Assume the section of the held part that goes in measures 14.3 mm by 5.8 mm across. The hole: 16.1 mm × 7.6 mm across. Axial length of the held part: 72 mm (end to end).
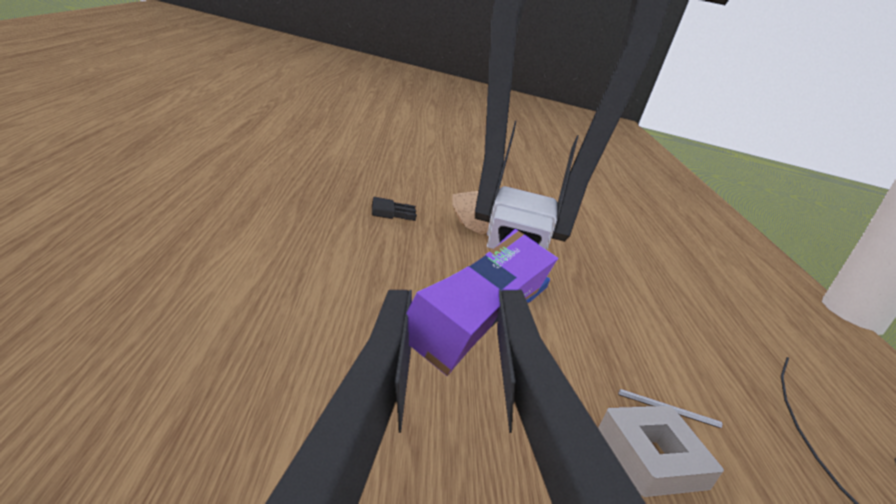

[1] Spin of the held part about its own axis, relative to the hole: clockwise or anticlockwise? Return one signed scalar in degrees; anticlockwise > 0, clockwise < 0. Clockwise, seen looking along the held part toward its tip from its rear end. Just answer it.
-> -13
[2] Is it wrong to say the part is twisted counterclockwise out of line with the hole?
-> Yes
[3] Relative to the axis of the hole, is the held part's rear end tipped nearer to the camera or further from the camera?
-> nearer
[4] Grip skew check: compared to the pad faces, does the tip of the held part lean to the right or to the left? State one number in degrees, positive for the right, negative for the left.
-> 30
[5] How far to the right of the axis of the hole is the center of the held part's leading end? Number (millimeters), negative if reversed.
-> 7.7
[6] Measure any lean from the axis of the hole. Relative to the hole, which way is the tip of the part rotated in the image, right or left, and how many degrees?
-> Right, 20 degrees
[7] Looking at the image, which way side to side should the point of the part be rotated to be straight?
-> Left
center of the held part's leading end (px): (537, 252)
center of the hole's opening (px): (518, 239)
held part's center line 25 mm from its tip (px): (508, 274)
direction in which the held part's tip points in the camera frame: [0.51, -0.30, 0.81]
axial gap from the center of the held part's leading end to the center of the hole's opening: 8.6 mm
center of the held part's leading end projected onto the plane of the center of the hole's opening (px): (538, 242)
